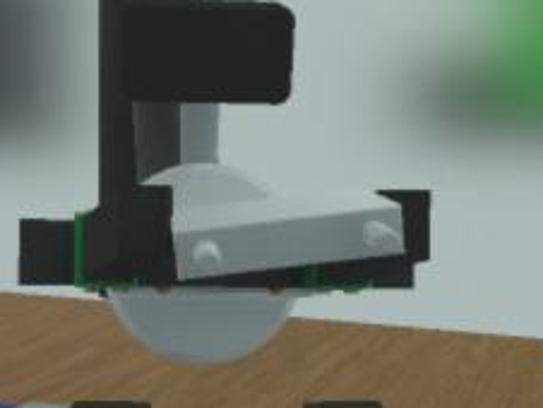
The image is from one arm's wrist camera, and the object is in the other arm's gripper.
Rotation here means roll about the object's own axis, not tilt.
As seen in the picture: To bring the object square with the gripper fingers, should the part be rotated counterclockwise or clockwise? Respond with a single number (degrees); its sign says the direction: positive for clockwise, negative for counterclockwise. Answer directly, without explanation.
8
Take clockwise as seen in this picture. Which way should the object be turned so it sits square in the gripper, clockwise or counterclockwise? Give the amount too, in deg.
8° clockwise
